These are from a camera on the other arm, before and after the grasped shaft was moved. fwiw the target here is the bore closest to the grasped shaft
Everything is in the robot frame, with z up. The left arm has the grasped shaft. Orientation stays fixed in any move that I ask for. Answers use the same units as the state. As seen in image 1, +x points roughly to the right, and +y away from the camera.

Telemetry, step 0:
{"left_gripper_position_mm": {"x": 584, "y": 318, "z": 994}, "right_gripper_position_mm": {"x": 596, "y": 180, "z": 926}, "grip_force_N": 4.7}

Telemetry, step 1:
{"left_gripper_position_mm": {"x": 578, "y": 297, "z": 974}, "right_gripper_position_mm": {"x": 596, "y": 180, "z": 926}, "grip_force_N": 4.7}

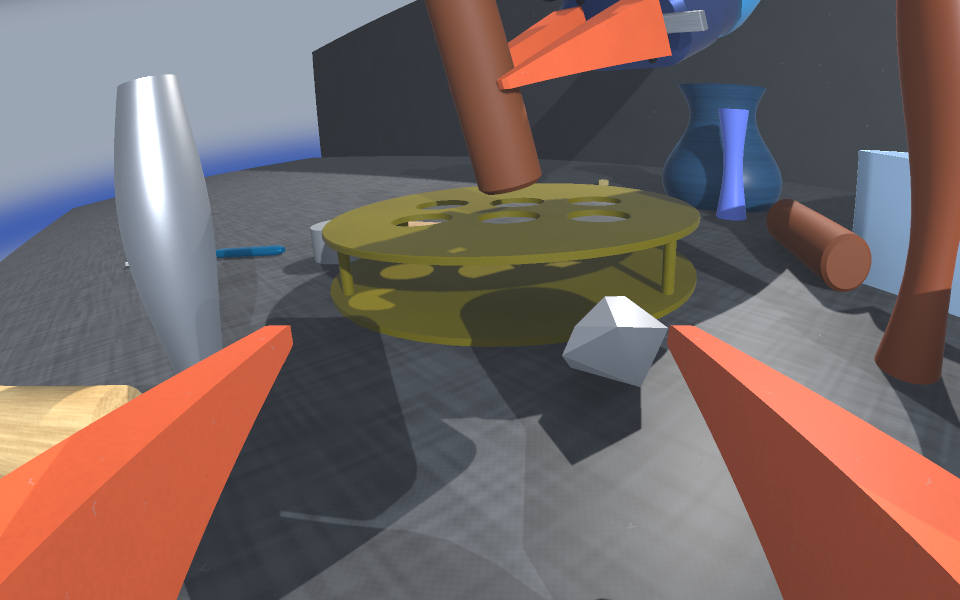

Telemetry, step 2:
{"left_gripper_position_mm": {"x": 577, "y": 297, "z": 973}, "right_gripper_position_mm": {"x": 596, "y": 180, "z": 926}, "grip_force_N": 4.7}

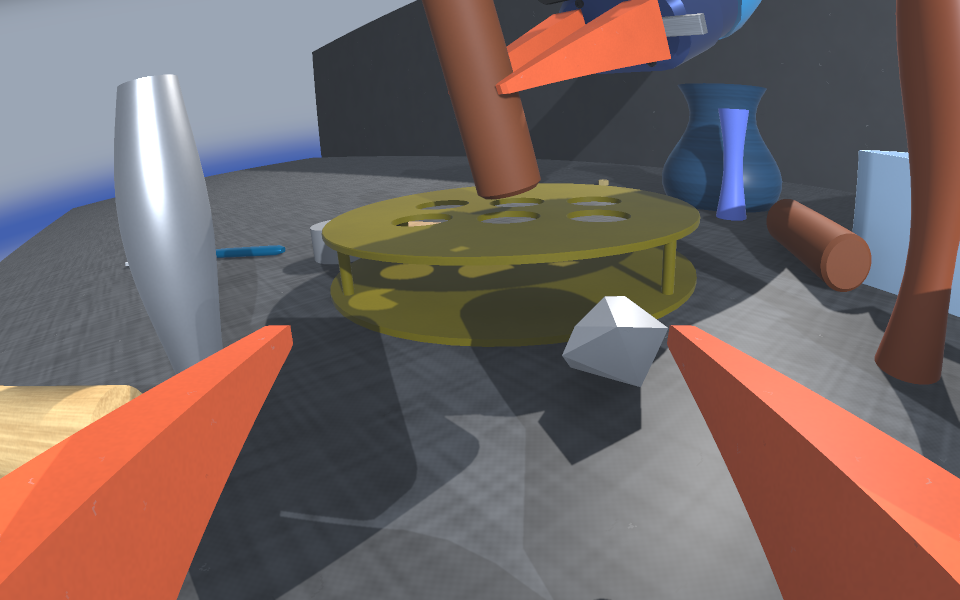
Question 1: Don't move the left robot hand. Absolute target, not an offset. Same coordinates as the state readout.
{"x": 577, "y": 297, "z": 973}
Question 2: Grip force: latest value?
4.7 N
